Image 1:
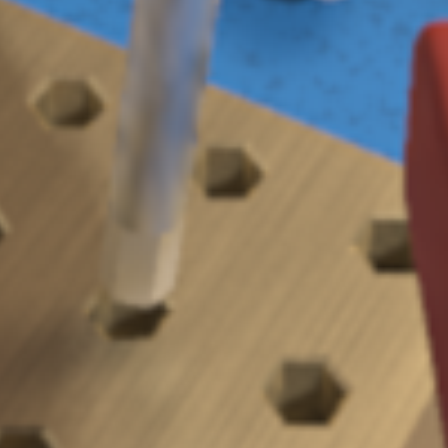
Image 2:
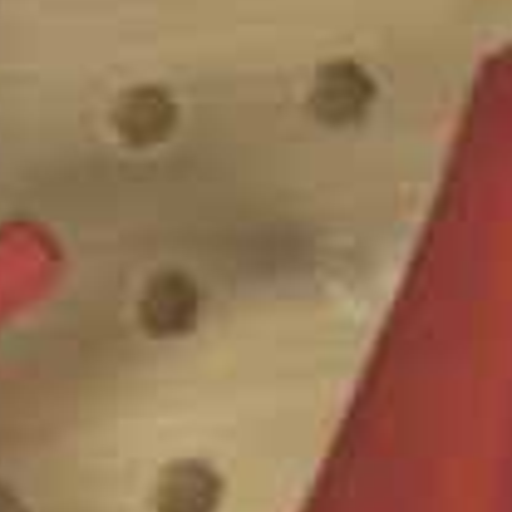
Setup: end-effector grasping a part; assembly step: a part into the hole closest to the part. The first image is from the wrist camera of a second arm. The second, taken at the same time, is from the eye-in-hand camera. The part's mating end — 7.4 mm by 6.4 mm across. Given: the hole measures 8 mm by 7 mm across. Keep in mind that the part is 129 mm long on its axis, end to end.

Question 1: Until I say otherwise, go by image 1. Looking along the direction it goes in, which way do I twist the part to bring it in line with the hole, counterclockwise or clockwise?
Twist it 8° counterclockwise.
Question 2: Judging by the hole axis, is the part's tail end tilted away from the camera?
yes
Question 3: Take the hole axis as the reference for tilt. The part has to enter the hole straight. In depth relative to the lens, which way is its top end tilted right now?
Away from the lens
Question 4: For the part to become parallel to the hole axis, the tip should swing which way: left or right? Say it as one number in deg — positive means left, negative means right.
-7
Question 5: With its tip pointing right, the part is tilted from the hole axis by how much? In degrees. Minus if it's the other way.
-7
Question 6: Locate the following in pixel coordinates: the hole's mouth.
[129, 307]
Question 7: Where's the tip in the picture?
[135, 285]
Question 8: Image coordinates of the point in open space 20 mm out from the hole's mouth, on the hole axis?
[125, 183]
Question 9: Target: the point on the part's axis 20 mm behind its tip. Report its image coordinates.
[158, 127]
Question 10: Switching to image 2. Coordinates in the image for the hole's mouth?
[361, 276]
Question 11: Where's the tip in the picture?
[356, 285]
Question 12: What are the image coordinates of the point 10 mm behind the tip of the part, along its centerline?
[378, 280]
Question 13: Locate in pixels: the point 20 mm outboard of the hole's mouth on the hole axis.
[358, 268]
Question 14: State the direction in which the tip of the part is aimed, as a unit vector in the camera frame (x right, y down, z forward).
[-0.38, 0.13, 0.92]
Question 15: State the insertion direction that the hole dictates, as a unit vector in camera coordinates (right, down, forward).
[-0.16, 0.11, 0.98]
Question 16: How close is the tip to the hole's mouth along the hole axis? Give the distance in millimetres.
5.1 mm
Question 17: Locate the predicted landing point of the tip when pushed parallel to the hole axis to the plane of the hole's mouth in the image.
[357, 286]
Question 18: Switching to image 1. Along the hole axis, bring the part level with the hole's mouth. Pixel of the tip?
[136, 315]
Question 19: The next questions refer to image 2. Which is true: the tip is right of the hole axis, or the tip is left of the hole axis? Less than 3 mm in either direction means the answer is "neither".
neither
